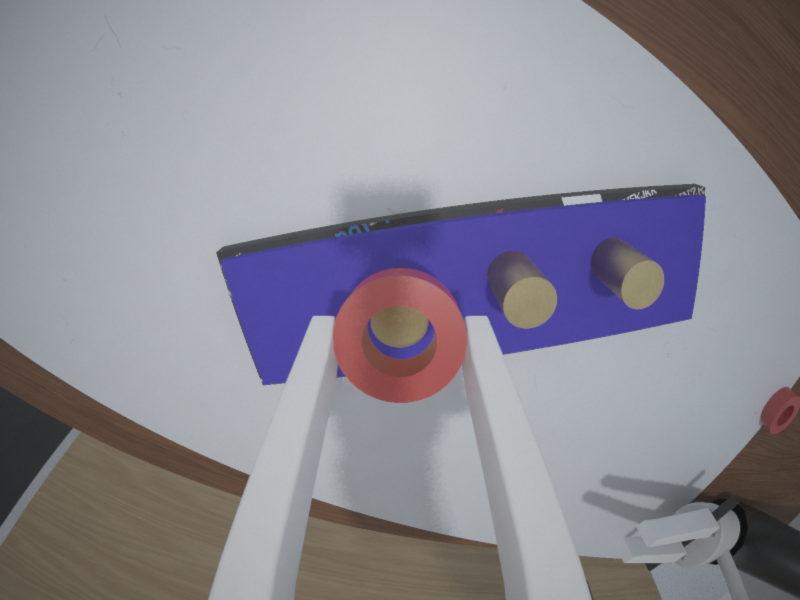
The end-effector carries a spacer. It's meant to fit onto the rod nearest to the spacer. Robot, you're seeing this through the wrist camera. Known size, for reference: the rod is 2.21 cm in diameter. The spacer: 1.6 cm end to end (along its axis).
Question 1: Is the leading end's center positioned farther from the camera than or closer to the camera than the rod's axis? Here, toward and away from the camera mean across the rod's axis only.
Closer
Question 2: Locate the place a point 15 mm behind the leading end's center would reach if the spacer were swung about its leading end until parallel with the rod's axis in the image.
(401, 351)
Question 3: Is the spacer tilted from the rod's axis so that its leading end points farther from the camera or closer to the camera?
Farther
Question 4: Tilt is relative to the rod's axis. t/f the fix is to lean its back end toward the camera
false
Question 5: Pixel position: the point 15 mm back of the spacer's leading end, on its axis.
(399, 341)
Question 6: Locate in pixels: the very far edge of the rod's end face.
(399, 347)
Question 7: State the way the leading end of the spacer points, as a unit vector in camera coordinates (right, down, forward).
[0.04, -0.22, 0.97]
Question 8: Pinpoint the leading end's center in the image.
(401, 327)
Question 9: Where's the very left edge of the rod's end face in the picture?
(370, 323)
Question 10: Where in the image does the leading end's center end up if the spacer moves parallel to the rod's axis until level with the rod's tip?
(400, 307)
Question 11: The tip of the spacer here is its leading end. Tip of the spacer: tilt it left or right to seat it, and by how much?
Left by 2°
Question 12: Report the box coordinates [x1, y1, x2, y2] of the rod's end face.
[370, 296, 428, 347]
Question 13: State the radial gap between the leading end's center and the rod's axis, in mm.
6.5 mm
